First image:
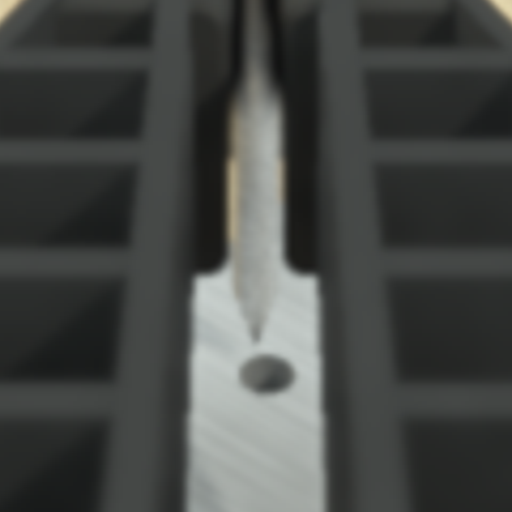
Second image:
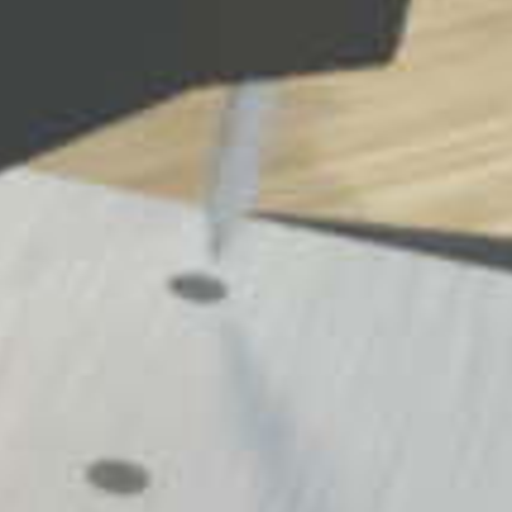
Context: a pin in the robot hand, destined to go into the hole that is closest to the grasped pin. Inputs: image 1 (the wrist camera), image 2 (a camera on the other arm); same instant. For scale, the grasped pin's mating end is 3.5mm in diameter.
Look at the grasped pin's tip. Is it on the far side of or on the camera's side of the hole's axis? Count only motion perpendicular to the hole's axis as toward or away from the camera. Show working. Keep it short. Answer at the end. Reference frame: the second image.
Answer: The second image: tip at (215, 256), hole at (198, 288)
The first image: tip at (255, 341), hole at (266, 374)
Let g be the gap along the axis, d the offset away from the second image's camera, and s the offset to the right in the second image
s ≈ 0.7 mm
In the second image it looks 2.5 mm out along the axis: 0.87 g + 0.49 d = 2.5
In the first image it looks -0.9 mm across the axis (right is positive): -0.83 d + 0.55 s = -0.9
Solving: g = 2.0 mm, d = 1.5 mm
Final answer: far side

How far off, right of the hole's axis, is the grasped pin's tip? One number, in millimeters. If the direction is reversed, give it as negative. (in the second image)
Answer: +0.7
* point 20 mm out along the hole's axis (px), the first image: (267, 162)
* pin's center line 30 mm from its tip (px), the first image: (255, 9)
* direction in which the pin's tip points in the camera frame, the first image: [0.00, 0.88, 0.47]
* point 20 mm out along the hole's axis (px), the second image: (252, 46)
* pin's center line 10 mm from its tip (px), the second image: (241, 138)
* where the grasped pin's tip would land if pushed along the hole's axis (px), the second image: (210, 280)
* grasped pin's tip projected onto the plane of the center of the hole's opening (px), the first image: (255, 361)
